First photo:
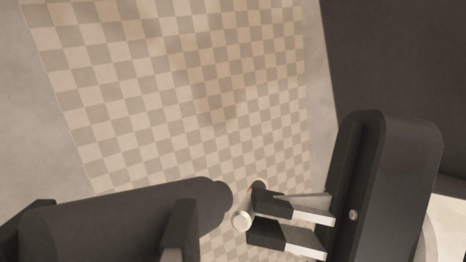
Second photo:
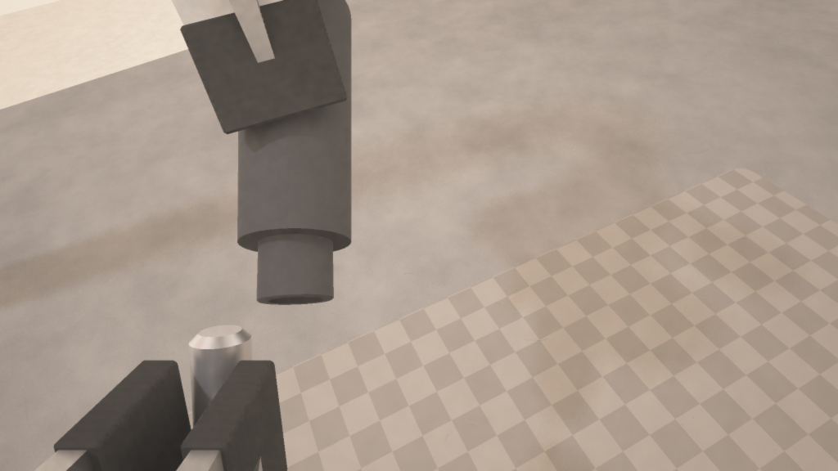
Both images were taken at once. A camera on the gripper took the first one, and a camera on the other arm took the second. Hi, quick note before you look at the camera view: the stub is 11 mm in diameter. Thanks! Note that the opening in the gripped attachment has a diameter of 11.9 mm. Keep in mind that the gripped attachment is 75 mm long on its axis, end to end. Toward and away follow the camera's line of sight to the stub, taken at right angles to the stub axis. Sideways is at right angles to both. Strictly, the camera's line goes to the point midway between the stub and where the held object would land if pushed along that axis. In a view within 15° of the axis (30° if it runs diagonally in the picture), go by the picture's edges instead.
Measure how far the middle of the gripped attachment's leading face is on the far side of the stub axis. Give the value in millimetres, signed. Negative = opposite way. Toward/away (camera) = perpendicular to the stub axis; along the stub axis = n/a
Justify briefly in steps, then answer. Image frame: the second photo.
The second photo: leading end at (296, 300), stub at (220, 330)
The first photo: leading end at (220, 196), stub at (240, 222)
Let g be the gap along the axis, d the offset away from the second photo's camera, and s the offset to the right in the second photo
s ≈ 14.7 mm
In the second photo it looks 4.6 mm out along the axis: 0.96 g + 0.27 d - 0.02 s = 4.6
In the first photo it looks -14.9 mm across the axis (right is positive): -0.82 d - 0.58 s = -14.9
Solving: g = 2.9 mm, d = 7.8 mm
=> 7.8
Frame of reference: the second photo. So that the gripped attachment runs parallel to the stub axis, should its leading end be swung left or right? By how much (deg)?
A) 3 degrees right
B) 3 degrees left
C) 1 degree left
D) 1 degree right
A
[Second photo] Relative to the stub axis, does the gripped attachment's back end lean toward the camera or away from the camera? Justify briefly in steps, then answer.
If it were straight, the gripped attachment would be seen about 77° from end-on
It's seen about 97° from end-on
Its back end leans 97 - 77 = 20° away from the camera, so its leading end points toward the camera
=> Away
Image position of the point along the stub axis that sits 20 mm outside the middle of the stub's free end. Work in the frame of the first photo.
(231, 240)
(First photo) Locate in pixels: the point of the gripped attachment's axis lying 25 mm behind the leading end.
(184, 210)
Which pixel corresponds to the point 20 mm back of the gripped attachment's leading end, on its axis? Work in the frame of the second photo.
(296, 214)
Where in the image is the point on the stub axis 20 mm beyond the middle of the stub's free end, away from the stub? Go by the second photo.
(216, 227)
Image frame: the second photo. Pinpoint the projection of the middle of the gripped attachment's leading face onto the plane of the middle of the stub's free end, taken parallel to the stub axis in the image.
(296, 313)
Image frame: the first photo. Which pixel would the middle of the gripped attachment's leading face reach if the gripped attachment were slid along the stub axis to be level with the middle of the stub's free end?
(221, 195)
